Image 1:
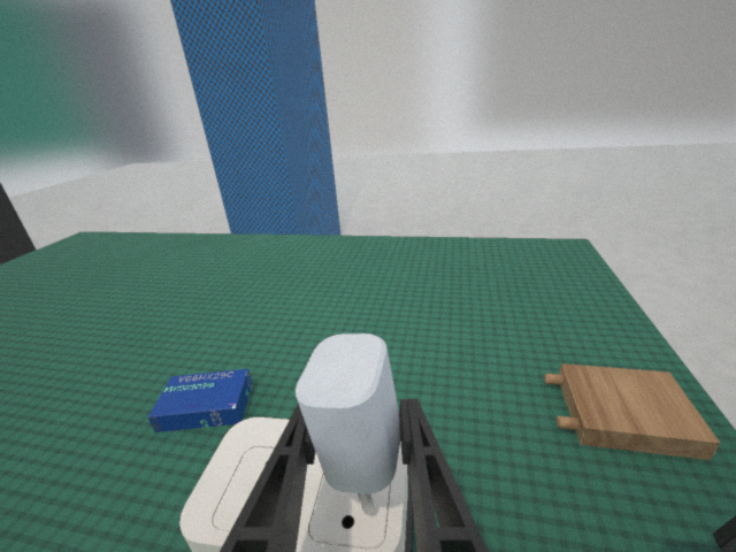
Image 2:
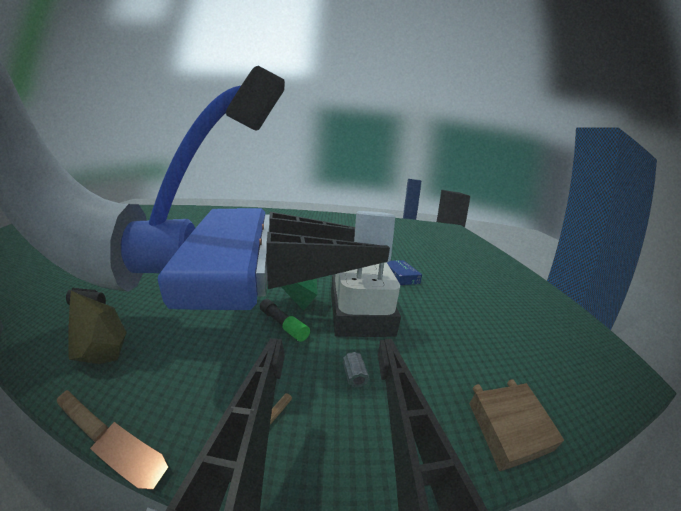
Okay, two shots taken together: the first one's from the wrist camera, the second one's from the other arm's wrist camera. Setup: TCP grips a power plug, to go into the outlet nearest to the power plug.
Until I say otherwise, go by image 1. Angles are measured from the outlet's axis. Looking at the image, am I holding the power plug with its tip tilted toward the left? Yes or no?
No

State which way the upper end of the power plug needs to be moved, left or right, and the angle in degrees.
Right, 6 degrees

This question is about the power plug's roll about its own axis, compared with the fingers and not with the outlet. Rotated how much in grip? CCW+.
-12°

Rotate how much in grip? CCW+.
+12°

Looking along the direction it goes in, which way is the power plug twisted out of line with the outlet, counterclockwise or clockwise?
It's twisted 3° clockwise out of line.

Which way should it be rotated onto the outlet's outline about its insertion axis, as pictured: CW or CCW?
CCW

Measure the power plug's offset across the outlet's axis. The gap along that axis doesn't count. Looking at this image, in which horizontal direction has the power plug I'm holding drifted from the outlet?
To the right.

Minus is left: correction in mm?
-8 mm
